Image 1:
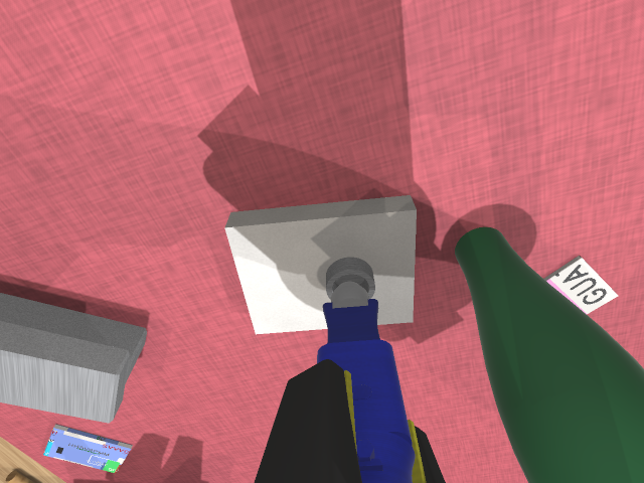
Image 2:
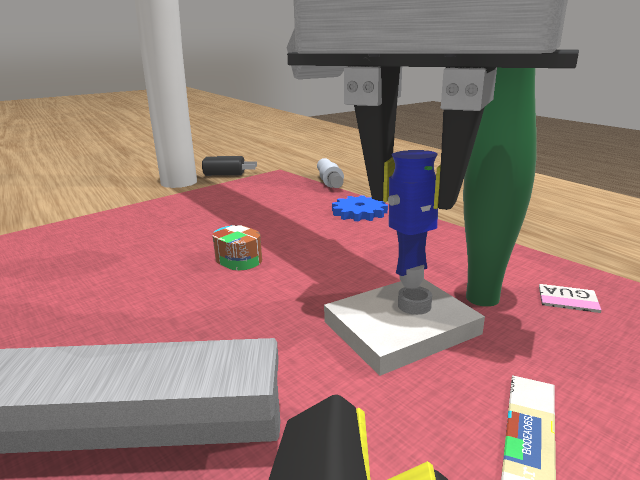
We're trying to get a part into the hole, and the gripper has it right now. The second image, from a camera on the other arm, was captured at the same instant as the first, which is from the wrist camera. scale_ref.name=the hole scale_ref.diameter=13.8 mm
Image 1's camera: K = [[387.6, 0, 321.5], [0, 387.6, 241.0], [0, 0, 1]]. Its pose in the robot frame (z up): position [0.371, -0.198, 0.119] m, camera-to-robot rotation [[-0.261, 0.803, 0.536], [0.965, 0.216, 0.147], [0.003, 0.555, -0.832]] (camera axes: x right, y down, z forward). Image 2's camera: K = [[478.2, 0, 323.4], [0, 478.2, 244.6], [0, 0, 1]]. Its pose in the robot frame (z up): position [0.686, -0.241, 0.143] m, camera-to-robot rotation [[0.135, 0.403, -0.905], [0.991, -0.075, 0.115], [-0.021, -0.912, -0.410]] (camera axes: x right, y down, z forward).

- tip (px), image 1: (349, 291)
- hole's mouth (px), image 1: (350, 289)
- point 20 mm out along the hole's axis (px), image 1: (354, 328)
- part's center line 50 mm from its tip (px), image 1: (360, 414)
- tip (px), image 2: (411, 284)
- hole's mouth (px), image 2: (415, 293)
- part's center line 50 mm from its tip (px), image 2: (413, 198)
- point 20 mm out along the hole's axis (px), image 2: (417, 261)
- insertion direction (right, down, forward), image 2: [0.02, 0.91, 0.41]
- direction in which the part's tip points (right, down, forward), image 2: [0.05, 0.93, 0.37]
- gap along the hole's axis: 5 mm
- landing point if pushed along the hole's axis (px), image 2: (410, 292)
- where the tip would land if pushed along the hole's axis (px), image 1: (348, 283)
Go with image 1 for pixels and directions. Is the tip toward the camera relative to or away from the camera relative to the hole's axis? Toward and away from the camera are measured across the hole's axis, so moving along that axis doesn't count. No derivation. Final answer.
toward
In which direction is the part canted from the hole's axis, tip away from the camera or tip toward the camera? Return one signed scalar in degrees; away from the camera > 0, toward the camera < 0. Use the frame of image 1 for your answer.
3
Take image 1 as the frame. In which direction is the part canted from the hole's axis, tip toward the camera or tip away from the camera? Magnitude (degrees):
away, 3 degrees
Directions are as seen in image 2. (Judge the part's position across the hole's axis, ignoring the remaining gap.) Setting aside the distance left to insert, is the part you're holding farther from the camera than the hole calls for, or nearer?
Farther
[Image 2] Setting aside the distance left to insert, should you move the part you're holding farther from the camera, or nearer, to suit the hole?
Nearer
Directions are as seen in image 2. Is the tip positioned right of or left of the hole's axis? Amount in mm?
left, 2 mm
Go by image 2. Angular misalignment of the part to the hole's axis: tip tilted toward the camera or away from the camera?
toward
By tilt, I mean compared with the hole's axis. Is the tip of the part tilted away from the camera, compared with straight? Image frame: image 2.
No
